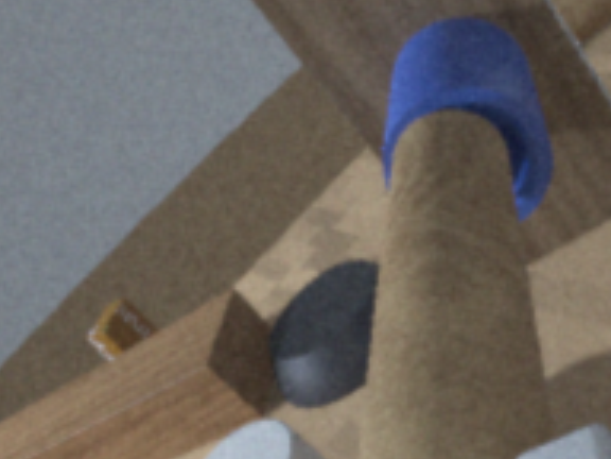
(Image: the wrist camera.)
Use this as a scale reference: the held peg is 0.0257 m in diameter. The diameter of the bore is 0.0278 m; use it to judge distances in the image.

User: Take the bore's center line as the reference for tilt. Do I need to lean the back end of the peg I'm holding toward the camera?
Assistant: No.

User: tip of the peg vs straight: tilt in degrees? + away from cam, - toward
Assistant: +2°

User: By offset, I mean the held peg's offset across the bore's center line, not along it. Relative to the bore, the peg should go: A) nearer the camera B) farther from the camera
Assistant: B

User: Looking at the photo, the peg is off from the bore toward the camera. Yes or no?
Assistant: Yes

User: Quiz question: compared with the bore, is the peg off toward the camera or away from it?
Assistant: Toward it

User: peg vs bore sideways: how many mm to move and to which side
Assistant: 3.9 mm, right

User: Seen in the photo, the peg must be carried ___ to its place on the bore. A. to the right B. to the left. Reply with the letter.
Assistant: A
